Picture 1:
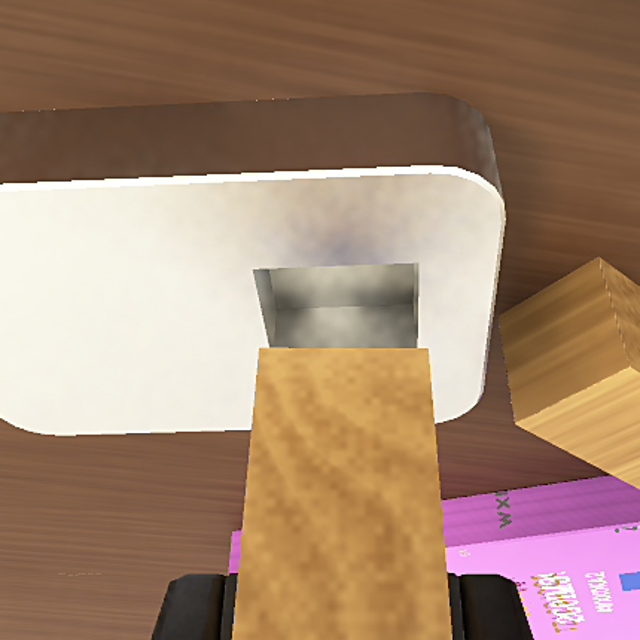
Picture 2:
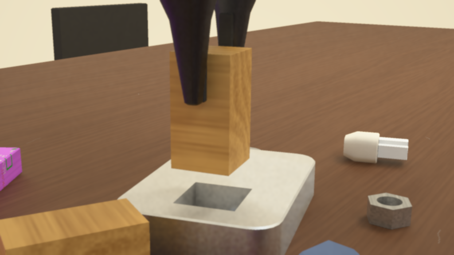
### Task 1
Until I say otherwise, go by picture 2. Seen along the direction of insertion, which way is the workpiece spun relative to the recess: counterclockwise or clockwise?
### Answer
It's spun clockwise.
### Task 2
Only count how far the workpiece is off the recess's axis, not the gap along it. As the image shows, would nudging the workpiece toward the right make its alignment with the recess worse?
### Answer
No
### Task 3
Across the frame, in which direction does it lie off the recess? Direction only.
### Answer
left
